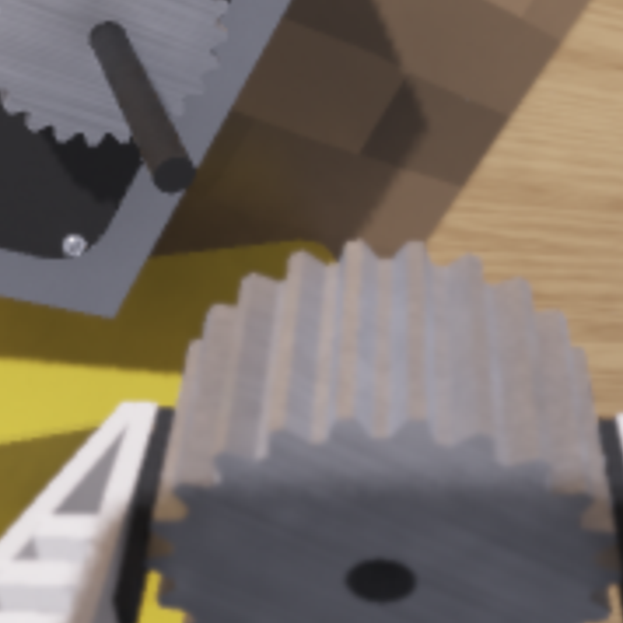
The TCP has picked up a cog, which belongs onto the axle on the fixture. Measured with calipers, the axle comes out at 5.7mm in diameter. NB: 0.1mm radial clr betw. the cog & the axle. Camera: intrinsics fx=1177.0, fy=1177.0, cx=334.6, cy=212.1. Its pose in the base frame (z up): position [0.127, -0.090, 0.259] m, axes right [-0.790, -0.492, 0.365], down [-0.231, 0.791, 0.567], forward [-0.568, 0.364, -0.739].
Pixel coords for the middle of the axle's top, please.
x=174, y=175
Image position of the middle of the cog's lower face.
x=385, y=398
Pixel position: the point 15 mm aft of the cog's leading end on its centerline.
x=382, y=523
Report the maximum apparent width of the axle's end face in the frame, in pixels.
44
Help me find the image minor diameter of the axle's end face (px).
35
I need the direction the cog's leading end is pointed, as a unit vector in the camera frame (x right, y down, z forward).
[0.05, -0.60, 0.80]
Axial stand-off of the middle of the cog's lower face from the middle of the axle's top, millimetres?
52.3 mm
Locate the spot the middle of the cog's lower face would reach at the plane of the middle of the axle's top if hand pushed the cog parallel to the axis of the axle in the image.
x=225, y=123
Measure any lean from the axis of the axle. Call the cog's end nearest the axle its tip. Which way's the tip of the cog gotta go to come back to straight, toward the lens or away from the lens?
Toward
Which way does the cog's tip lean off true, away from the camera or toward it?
Away
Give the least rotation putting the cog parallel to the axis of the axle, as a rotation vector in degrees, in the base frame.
[12, -21, 0]
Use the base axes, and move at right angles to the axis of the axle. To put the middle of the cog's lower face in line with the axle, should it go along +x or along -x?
+x
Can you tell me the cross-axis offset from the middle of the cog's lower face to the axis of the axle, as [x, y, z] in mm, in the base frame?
[2.9, 9.4, 0.0]
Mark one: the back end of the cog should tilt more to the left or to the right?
right
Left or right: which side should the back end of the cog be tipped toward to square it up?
Right
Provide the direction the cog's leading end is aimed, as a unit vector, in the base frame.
[-0.35, -0.21, -0.91]
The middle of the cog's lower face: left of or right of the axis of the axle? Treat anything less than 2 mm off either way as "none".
Right
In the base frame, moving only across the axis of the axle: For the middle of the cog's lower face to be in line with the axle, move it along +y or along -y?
+y
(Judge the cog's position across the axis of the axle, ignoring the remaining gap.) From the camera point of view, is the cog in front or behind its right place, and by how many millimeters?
In front, 3.7 mm
